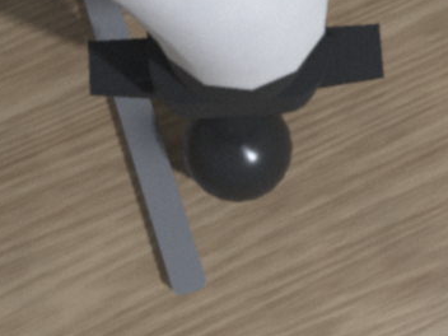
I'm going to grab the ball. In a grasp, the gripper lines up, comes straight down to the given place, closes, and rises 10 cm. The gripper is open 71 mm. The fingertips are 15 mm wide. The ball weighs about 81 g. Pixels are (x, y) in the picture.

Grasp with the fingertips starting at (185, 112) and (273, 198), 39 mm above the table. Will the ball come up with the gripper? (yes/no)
yes
